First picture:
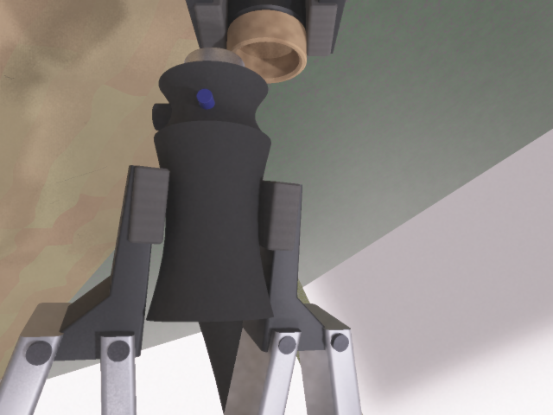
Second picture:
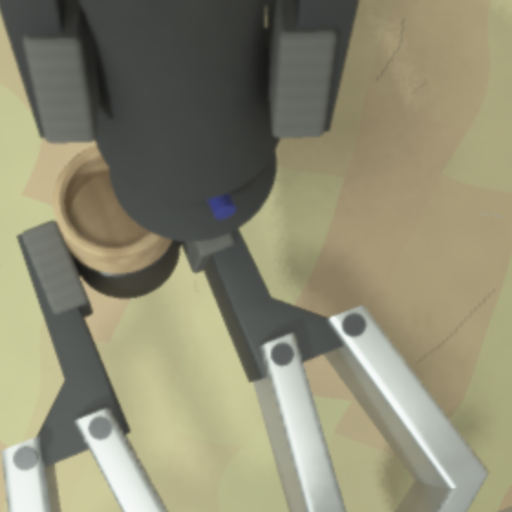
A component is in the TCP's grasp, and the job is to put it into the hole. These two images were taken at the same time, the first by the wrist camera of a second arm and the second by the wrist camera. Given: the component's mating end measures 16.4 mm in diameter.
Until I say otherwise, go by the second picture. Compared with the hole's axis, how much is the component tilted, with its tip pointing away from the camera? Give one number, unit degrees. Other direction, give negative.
-2
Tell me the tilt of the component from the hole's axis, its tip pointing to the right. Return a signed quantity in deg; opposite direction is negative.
1
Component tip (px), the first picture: (214, 63)
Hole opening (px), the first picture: (266, 63)
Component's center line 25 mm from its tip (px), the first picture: (213, 151)
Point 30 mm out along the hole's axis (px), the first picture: (266, 163)
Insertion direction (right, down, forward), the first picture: [0.00, -0.97, 0.23]
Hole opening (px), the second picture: (114, 197)
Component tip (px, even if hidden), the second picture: (194, 185)
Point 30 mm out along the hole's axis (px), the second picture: (92, 105)
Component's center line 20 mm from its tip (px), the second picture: (188, 122)
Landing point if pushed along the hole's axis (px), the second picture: (195, 194)
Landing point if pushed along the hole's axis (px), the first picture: (215, 52)
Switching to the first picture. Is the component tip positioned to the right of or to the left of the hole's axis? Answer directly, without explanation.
Left
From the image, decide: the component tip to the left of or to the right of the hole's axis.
Left
